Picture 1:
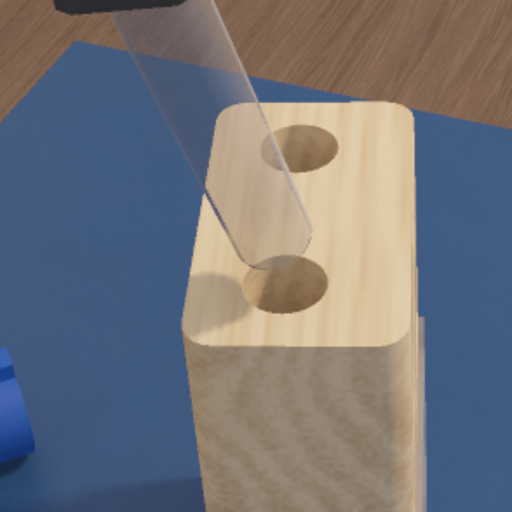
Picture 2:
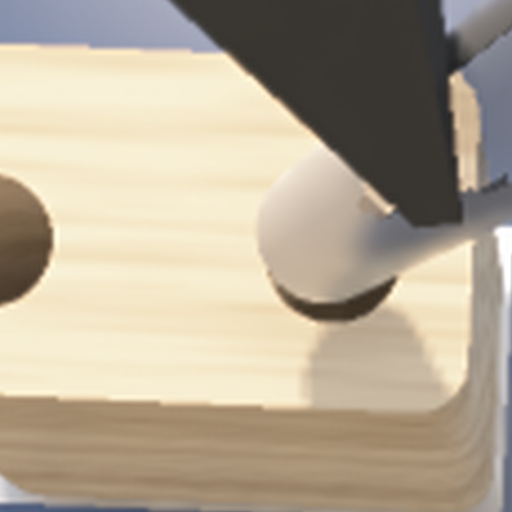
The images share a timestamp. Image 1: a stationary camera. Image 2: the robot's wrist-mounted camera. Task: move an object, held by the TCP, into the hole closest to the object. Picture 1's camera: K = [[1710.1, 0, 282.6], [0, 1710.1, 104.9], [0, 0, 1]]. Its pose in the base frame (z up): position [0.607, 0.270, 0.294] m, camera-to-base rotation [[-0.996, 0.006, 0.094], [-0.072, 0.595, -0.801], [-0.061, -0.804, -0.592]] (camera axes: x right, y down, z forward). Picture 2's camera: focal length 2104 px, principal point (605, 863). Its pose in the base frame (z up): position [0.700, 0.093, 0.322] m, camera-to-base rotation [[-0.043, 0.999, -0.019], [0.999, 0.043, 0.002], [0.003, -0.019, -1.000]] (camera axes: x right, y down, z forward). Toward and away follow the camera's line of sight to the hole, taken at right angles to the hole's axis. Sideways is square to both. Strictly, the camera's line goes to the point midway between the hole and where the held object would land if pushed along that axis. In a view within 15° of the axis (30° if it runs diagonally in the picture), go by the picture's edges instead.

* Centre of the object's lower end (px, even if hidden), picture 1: (273, 237)
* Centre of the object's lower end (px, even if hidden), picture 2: (320, 235)
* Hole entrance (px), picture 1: (284, 283)
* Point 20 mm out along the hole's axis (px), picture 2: (306, 190)
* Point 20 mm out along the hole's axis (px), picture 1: (277, 189)
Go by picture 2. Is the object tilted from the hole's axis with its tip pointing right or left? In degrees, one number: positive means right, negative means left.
-13
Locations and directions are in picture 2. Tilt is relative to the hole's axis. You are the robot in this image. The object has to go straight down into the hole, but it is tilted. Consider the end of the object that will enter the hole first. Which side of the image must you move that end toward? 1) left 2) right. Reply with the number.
2
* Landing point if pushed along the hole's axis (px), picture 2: (333, 266)
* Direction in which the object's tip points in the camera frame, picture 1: [0.24, 0.56, 0.80]
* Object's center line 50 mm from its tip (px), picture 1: (186, 57)
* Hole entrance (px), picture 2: (333, 255)
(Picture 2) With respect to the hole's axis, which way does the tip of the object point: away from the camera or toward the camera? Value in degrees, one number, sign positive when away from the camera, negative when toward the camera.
+17
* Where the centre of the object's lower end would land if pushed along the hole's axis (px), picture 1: (277, 284)
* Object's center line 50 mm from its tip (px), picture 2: (444, 154)
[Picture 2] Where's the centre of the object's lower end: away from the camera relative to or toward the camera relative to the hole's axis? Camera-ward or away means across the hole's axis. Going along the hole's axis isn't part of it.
Toward
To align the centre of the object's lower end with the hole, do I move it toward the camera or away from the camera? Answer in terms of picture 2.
Away
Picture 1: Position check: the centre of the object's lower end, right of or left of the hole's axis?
Left
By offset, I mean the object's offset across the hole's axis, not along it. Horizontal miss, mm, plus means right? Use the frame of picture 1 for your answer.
-1.2 mm
